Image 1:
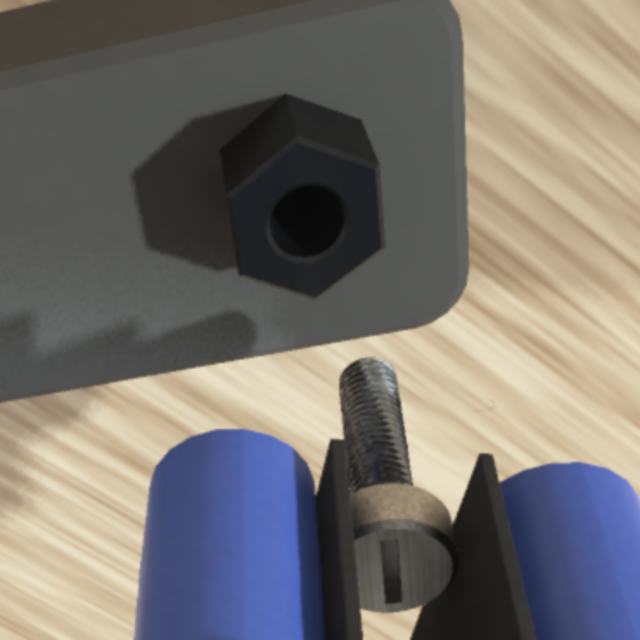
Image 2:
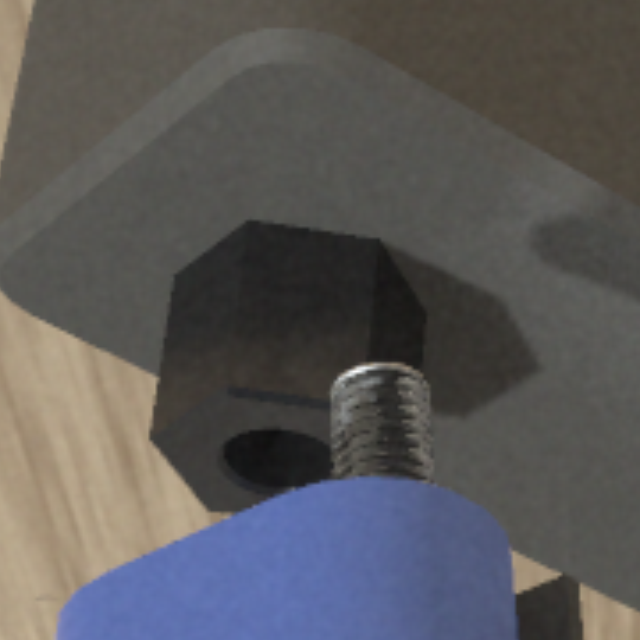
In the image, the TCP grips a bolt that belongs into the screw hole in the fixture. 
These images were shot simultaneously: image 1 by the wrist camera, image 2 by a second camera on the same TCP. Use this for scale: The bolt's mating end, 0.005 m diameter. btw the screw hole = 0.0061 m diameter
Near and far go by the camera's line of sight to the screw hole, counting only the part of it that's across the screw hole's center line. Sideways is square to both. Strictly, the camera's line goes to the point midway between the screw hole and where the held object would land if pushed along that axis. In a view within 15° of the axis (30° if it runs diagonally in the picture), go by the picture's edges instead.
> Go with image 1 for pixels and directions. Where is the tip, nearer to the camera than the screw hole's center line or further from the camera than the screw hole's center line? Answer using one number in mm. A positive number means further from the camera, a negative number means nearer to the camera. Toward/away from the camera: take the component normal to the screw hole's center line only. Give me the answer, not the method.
14
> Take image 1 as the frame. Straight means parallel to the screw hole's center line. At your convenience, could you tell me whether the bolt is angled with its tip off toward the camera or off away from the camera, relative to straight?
Toward
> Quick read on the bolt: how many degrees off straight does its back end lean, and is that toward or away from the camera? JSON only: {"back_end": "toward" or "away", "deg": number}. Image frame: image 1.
{"back_end": "away", "deg": 5}
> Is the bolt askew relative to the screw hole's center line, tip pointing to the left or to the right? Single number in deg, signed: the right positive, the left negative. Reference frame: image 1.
5
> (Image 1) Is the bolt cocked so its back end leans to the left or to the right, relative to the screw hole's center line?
left
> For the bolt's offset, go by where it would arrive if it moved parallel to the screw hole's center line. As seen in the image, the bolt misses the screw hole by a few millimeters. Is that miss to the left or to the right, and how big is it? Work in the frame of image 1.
To the right, 1 mm
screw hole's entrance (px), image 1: (307, 223)
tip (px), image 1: (367, 379)
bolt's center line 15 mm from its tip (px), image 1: (381, 494)
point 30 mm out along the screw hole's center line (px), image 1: (354, 412)
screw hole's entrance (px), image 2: (280, 464)
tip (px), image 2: (380, 389)
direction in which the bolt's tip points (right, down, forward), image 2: [-0.06, -0.77, 0.64]
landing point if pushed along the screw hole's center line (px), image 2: (385, 334)
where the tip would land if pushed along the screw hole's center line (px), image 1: (362, 361)
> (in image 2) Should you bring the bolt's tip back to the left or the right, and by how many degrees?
The right, 7°
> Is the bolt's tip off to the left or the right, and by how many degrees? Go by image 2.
The left, 7°
